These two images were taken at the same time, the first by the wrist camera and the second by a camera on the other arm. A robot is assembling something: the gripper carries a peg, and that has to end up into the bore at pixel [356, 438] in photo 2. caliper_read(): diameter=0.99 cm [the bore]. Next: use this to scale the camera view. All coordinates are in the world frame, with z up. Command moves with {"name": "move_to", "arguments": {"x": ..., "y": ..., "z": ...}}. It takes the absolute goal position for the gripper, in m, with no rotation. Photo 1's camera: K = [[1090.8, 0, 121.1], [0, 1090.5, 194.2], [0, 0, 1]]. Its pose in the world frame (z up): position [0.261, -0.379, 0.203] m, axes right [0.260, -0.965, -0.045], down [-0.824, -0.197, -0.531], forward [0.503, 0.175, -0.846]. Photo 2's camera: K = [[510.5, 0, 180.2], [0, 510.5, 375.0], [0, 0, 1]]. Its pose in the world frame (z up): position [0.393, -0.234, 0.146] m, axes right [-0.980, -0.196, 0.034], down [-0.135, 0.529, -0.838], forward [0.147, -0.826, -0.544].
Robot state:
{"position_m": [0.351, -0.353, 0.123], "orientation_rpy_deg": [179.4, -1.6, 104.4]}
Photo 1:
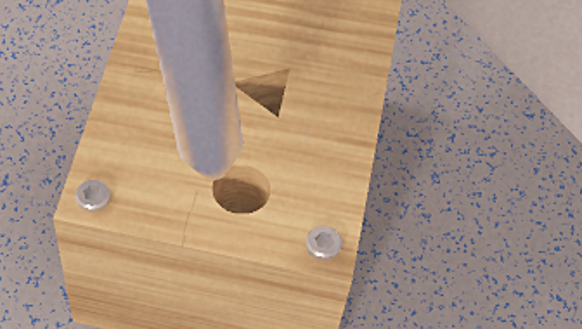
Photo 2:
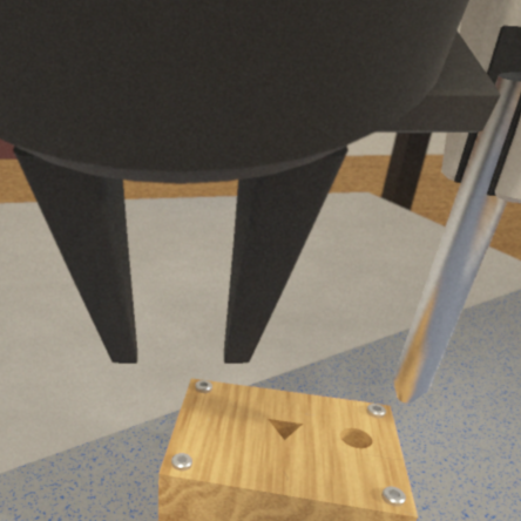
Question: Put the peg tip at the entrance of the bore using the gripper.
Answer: {"name": "move_to", "arguments": {"x": 0.360, "y": -0.356, "z": 0.104}}
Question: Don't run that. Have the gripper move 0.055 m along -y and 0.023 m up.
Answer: {"name": "move_to", "arguments": {"x": 0.351, "y": -0.408, "z": 0.146}}
